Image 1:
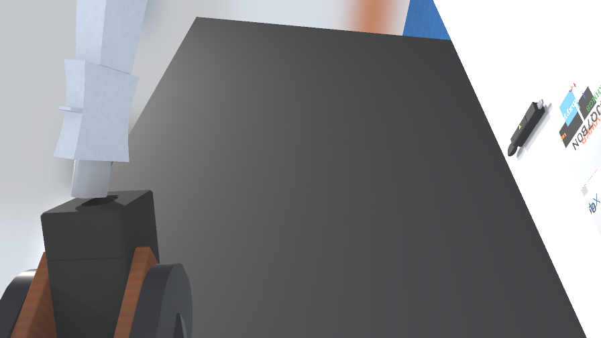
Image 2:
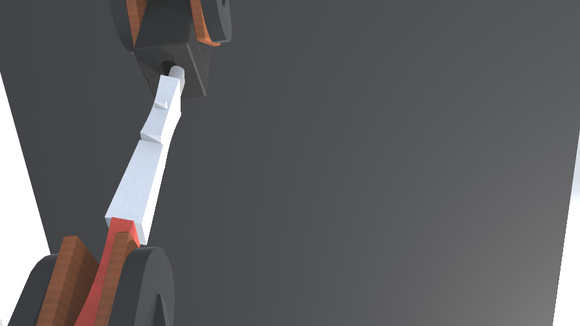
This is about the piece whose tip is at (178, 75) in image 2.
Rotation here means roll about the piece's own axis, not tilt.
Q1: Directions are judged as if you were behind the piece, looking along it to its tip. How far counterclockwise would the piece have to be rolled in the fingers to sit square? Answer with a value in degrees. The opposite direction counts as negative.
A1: 14
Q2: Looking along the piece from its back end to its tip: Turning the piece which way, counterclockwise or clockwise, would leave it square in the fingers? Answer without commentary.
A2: Counterclockwise
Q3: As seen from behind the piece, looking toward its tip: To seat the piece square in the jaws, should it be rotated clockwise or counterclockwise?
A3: Counterclockwise
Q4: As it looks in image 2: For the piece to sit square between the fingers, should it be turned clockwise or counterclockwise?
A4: Counterclockwise
